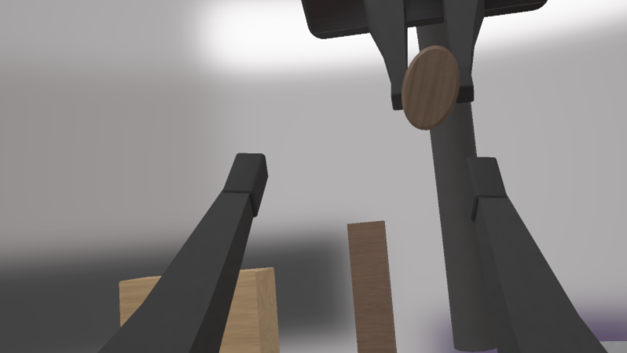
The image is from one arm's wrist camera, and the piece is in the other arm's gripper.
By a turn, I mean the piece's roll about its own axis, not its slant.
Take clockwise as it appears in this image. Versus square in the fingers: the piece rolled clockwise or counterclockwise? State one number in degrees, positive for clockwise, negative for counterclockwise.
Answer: 17
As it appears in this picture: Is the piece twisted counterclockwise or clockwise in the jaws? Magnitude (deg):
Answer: 17 degrees clockwise
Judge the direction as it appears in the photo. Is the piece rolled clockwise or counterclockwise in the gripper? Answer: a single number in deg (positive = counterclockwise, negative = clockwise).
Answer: -17
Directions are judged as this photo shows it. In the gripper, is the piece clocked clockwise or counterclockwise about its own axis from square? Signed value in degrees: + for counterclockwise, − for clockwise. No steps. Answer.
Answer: -17
